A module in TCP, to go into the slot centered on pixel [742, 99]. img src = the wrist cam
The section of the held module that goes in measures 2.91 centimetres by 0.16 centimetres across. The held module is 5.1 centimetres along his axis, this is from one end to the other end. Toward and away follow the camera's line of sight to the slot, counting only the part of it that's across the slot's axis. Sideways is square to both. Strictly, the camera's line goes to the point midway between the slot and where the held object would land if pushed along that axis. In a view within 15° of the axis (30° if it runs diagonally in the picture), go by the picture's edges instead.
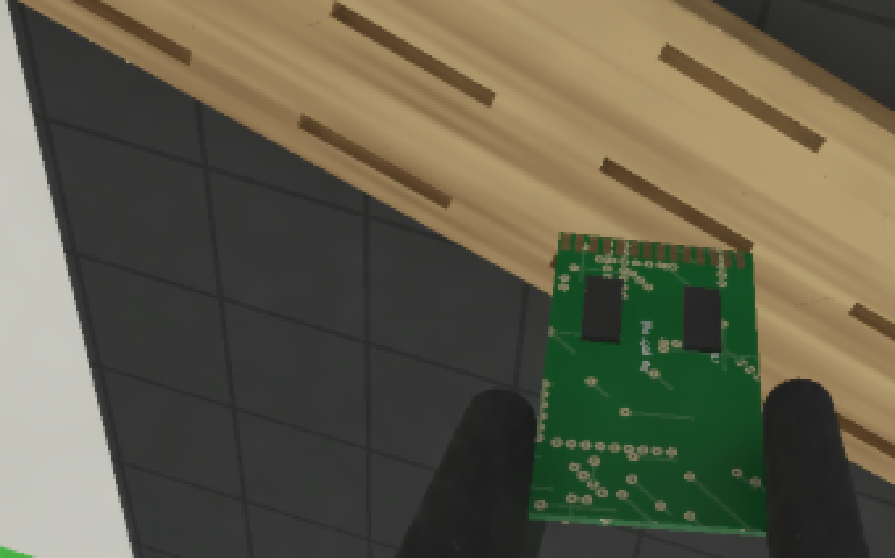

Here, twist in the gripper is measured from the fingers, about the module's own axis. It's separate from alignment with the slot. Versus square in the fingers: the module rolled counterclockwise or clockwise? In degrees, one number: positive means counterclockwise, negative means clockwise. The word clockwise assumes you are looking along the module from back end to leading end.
-10.7
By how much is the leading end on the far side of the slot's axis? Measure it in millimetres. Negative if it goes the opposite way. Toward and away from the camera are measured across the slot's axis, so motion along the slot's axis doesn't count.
10.6
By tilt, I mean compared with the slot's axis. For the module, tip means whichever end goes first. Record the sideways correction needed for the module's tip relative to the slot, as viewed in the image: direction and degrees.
Right, 15.8°
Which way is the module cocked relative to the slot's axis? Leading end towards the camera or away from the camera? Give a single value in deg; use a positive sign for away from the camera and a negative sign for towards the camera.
-2.3
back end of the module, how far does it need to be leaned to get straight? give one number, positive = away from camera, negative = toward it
-2.3°
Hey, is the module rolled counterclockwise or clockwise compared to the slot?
Counterclockwise
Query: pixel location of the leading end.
[656, 245]
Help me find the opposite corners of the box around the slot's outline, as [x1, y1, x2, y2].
[657, 42, 826, 153]
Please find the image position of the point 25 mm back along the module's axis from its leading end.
[653, 367]
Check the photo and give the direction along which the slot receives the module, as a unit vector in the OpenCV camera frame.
[0.21, -0.62, 0.75]
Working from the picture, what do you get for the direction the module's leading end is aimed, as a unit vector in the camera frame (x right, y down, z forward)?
[-0.02, -0.74, 0.67]
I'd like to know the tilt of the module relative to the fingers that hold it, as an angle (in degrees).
25.1
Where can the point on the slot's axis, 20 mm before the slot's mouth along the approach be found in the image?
[715, 156]
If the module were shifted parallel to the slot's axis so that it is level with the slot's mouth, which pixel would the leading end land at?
[706, 143]
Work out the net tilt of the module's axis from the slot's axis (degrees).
15.9
